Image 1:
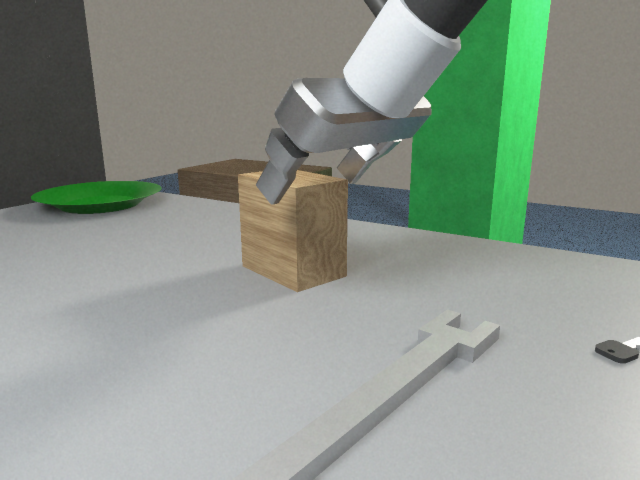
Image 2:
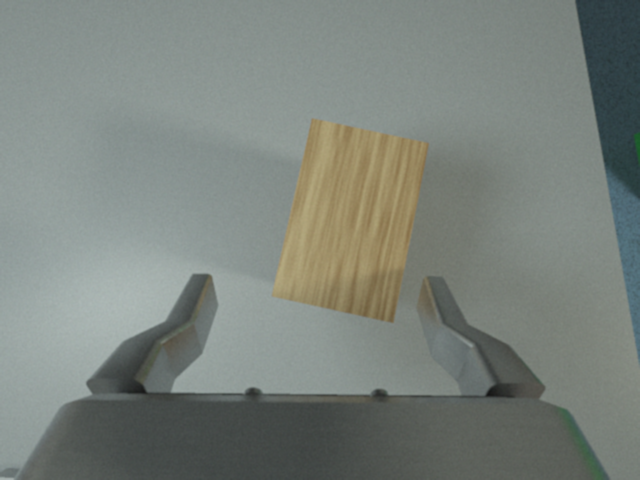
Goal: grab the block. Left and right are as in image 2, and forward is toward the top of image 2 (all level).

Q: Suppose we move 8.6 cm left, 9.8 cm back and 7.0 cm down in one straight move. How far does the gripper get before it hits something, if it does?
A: About 1.6 cm
